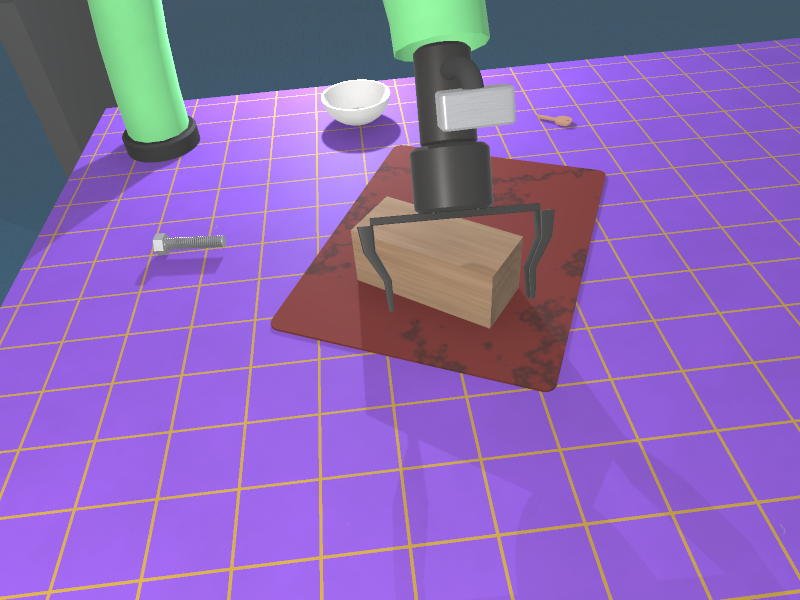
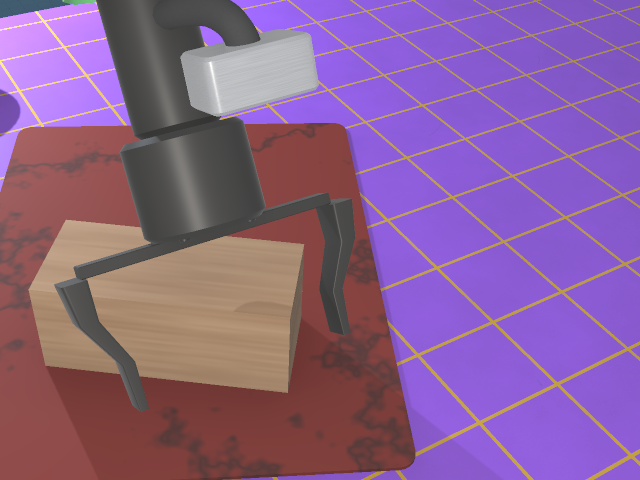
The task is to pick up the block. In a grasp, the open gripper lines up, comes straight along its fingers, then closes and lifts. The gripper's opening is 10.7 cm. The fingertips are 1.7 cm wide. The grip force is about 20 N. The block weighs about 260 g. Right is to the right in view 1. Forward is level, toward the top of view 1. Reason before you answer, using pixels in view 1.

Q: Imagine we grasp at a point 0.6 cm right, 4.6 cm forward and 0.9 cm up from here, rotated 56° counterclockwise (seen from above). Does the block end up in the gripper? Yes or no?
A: Open fingertips: (434, 296) and (490, 224)
Their height above the table: 3.8 cm
Way in: clear.
The fingers overlap it by 2.8 cm from their tips.
Width at the pads: 5.7 cm
Once gripped, the pads press on it head-on.
Weight: about 260 g
Center of mass: (436, 259)
The pads can hold that.
Answer: Yes
